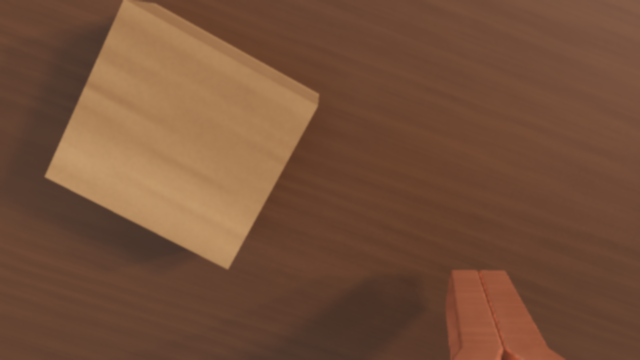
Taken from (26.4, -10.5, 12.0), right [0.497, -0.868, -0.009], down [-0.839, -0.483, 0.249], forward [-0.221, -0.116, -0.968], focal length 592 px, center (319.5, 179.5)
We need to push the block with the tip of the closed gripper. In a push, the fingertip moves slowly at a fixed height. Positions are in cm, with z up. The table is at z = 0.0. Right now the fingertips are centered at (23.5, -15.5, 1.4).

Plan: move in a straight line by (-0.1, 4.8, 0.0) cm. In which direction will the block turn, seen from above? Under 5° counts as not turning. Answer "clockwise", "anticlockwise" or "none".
none
